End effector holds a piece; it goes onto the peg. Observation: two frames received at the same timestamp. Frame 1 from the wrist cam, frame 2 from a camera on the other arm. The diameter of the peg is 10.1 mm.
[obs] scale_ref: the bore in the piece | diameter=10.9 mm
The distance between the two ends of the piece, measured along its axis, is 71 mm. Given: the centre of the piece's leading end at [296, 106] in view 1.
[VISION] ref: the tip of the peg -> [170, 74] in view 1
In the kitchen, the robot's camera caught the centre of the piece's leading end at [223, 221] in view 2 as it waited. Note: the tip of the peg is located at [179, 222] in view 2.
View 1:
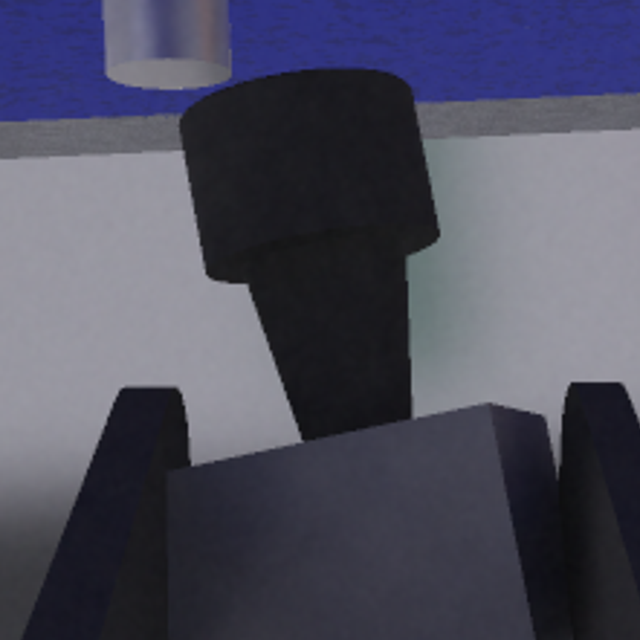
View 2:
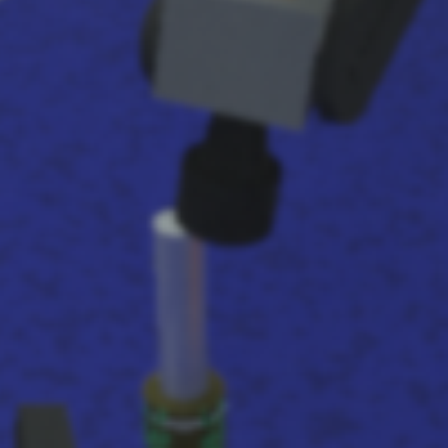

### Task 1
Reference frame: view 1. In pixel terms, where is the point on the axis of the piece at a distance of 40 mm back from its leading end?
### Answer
[385, 575]
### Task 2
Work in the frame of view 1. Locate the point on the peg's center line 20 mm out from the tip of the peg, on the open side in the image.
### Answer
[183, 313]
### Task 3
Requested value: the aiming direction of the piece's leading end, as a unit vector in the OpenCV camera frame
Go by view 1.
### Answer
[-0.20, -0.98, 0.08]
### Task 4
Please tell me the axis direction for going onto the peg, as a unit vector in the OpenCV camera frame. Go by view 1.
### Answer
[-0.07, -1.00, 0.04]
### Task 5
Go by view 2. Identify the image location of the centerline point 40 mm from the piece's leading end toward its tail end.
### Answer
[251, 32]
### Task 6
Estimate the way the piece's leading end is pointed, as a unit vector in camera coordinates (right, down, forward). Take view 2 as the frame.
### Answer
[-0.10, 0.79, 0.61]
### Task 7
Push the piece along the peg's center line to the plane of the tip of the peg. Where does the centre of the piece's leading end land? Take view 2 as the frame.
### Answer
[223, 234]
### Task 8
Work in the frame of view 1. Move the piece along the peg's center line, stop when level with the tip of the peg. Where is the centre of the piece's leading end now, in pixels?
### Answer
[294, 71]
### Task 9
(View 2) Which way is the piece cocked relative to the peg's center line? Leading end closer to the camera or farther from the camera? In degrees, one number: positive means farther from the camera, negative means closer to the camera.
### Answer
+1
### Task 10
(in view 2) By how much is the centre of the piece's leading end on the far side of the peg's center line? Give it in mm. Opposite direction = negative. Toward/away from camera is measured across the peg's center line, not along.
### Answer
-5.4
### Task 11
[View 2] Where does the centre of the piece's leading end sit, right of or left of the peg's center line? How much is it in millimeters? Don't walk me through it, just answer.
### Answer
right, 8.7 mm
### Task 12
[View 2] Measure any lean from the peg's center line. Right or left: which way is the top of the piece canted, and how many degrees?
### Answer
Right, 8 degrees
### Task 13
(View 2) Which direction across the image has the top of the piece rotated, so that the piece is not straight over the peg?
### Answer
Right
